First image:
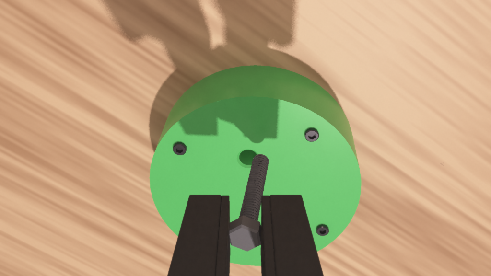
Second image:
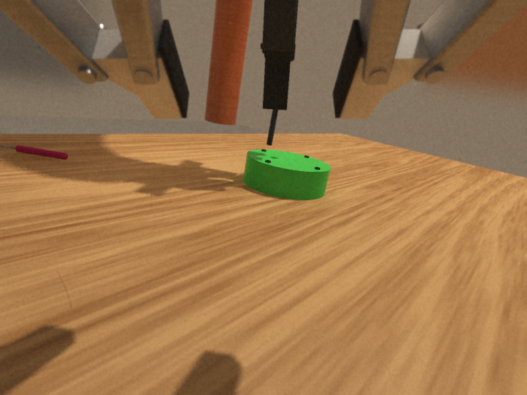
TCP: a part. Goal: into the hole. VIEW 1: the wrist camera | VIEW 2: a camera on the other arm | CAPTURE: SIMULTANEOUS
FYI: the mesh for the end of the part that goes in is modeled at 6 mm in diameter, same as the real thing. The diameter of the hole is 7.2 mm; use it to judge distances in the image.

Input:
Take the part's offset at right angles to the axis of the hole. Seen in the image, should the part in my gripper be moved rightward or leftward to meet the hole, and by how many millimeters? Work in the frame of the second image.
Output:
Rightward, 6.6 mm
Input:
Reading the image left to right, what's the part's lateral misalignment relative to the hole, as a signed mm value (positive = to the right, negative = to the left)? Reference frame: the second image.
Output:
-6.6 mm
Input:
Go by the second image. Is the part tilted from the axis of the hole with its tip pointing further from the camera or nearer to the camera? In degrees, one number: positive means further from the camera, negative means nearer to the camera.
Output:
5
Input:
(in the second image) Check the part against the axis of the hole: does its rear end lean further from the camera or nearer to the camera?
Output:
nearer
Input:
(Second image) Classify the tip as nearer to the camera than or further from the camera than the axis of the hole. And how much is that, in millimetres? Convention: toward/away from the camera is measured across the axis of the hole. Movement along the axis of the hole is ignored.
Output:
further, 5.3 mm
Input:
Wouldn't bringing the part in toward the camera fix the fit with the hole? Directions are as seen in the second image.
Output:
Yes
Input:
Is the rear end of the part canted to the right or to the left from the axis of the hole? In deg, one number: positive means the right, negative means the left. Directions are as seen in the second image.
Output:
1
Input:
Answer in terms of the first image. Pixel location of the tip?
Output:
(260, 160)
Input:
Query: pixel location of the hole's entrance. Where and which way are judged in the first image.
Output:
(248, 158)
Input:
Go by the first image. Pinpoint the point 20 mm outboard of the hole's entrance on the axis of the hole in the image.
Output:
(245, 190)
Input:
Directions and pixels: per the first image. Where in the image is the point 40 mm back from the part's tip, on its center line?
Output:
(244, 237)
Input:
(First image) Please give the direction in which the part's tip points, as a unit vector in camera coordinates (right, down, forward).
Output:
[0.15, -0.54, 0.83]
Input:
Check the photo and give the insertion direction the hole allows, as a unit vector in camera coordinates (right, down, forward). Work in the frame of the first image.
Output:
[0.06, -0.53, 0.85]
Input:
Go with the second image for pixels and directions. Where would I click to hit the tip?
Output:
(269, 144)
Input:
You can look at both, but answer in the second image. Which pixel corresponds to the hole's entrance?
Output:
(273, 157)
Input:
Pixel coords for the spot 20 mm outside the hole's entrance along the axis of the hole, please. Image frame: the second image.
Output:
(277, 137)
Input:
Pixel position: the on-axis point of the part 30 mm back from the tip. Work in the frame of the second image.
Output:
(274, 114)
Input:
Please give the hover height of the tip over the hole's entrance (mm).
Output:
10.7 mm
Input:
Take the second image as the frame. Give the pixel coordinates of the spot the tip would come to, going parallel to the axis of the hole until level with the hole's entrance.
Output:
(267, 155)
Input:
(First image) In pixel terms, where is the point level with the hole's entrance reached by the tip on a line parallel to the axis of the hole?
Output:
(261, 144)
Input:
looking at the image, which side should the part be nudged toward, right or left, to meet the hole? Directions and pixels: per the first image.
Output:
left
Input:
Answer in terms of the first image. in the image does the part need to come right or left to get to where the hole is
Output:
left
